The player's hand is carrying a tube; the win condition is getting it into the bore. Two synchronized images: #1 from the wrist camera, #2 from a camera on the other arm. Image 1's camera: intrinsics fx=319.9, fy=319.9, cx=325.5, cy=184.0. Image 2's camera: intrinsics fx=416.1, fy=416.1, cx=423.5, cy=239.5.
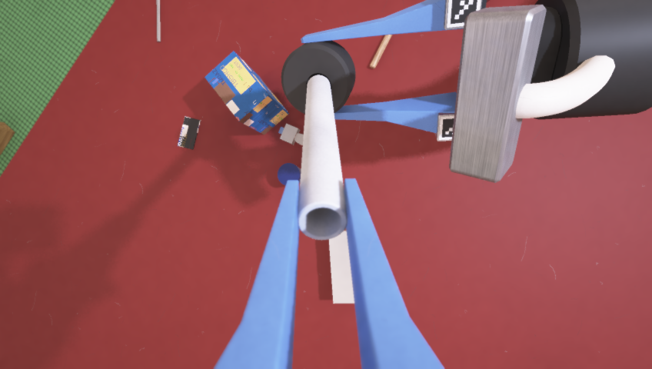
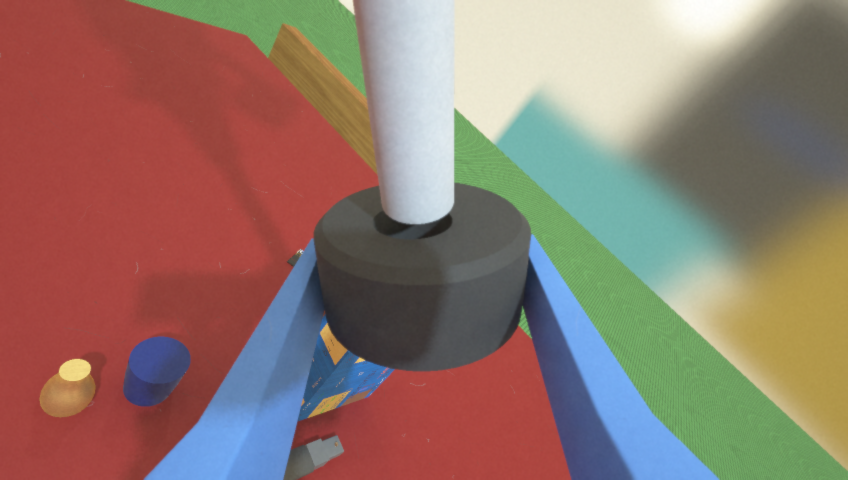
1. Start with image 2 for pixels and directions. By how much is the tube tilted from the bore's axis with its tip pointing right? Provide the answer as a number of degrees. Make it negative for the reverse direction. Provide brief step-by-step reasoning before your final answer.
Tip at (417, 200)
30 mm back along its center line: (406, 36)
If it were straight, that would be at (414, 28)
The difference has a component of 7.8 px left
At about 6.52 px/mm, that's 7.8 / 6.52 = 1.2 mm
Its rear end leans asin(1.2 / 30) = 2° that way, so its tip points right
So: +2
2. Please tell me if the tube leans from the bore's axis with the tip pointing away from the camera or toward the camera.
Away
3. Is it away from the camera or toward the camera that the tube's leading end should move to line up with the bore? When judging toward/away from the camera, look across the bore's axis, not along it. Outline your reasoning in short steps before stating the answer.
Image 2: tip at (417, 200), bore at (412, 220)
Image 1: tip at (318, 86), bore at (318, 86)
Let g be the gap along the axis, d the offset away from image 2's camera, and s the offset to the right in image 2
s ≈ 1.2 mm
In image 2 it looks 3.8 mm out along the axis: 0.9 g + 0.44 d = 3.8
In image 1 it looks 0.1 mm across the axis (right is positive): -0.68 d - 0.73 s = 0.1
Solving: g = 4.9 mm, d = -1.4 mm
So: Away
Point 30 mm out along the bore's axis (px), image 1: (305, 102)
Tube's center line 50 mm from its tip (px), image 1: (319, 118)
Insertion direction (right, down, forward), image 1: [0.21, -0.54, 0.82]
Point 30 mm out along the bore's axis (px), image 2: (407, 60)
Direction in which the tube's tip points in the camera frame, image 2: [0.05, 0.74, 0.68]
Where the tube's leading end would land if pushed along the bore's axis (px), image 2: (418, 223)
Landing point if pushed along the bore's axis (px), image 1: (320, 84)
